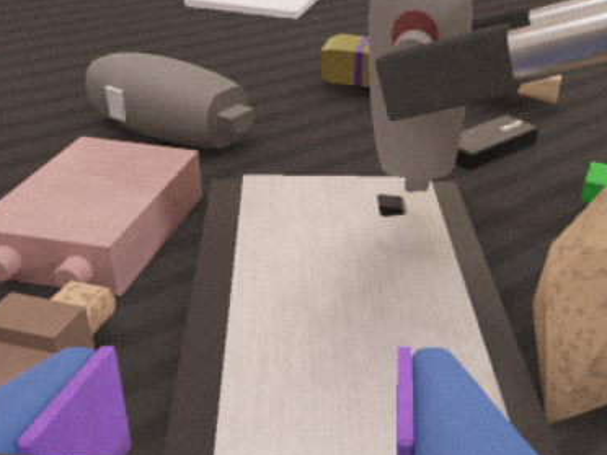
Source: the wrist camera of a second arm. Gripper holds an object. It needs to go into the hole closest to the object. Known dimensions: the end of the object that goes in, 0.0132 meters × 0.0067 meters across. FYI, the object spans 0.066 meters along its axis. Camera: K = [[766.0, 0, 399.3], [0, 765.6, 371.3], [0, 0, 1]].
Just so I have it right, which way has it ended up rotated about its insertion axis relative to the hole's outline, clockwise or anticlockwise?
Clockwise
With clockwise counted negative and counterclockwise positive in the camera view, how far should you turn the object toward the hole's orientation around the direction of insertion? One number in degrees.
+13°
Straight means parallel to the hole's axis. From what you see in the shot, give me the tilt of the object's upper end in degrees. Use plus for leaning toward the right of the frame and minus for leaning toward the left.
-4°
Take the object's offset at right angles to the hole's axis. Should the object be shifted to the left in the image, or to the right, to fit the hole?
It should be shifted to the left.
